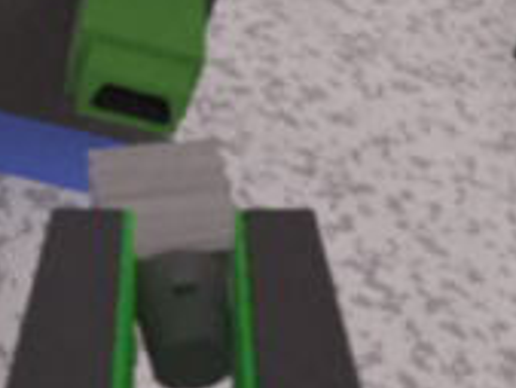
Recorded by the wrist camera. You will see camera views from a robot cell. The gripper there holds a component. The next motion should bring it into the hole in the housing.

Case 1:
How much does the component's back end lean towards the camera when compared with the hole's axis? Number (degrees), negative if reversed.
-2
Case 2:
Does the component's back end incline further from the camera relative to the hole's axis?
Yes
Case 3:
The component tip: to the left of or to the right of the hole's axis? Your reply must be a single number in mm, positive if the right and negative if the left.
2.5
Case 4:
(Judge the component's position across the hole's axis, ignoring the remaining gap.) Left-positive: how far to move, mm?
2.5 mm
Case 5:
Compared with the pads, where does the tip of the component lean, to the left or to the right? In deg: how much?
9° left
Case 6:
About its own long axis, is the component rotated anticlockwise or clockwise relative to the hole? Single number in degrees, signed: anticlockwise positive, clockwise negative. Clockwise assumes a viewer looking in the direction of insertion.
17
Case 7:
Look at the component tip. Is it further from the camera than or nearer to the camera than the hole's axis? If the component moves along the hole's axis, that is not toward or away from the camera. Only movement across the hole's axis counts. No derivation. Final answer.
Further
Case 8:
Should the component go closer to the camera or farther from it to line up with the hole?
Closer
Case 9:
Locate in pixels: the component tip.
(147, 144)
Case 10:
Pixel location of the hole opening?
(132, 103)
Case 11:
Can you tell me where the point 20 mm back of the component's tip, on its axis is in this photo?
(168, 243)
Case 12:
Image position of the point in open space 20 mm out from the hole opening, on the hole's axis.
(126, 191)
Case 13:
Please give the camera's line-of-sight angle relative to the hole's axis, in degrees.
34
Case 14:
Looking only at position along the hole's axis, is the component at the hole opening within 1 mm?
No
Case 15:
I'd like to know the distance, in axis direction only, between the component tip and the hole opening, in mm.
5.4
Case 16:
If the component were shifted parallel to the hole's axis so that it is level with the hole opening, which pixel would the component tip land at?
(148, 122)
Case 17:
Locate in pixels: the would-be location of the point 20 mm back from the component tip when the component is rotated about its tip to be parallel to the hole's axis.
(143, 239)
